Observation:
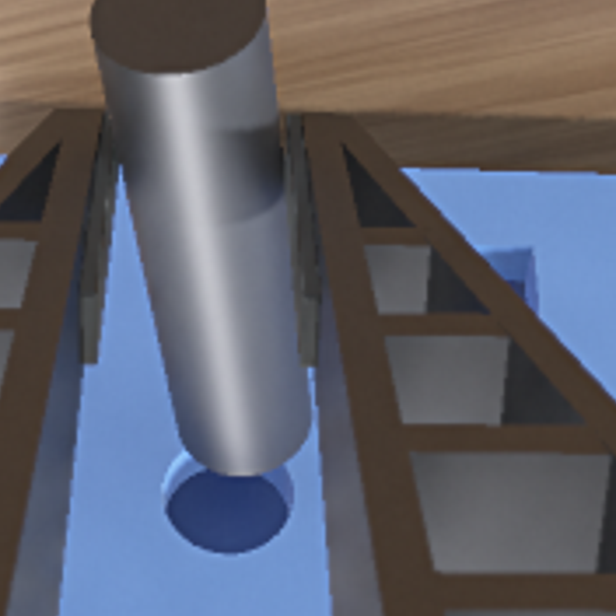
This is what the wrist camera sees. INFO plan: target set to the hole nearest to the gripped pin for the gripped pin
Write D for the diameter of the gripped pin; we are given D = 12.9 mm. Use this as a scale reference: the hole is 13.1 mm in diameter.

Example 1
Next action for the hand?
Swing the gripped pin's rear end 7° to the right and 5° toward the viewer, pivoting on its leading end. Shift the gripped pin 1 mm to the left and 2 mm toward the viewer. Then slide it straight in.
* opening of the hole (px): (228, 493)
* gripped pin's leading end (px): (244, 417)
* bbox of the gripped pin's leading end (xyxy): [177, 361, 312, 476]
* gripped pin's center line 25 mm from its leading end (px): (217, 252)
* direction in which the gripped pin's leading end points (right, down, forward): [0.10, 0.64, 0.76]
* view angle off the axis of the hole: 26°
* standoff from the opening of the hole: 13 mm
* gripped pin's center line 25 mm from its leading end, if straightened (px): (252, 271)
